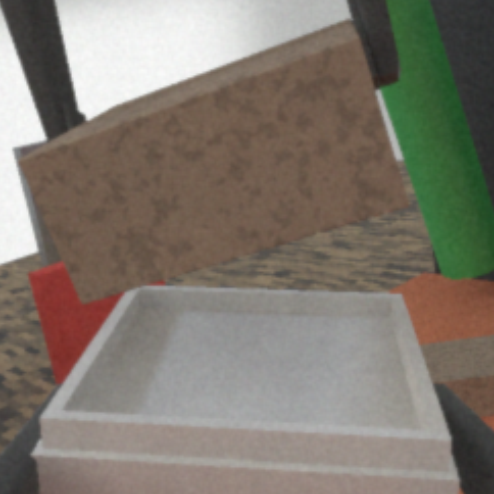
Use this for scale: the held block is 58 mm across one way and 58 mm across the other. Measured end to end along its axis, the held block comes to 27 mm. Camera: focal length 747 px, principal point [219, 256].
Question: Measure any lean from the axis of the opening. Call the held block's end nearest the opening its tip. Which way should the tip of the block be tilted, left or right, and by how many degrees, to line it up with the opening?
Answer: Left, 20 degrees
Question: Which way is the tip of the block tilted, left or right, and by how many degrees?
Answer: Right, 20 degrees
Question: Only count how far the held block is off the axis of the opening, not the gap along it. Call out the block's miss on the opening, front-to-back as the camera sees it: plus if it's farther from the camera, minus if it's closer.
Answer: +8.6 mm
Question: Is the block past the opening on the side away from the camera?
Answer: Yes
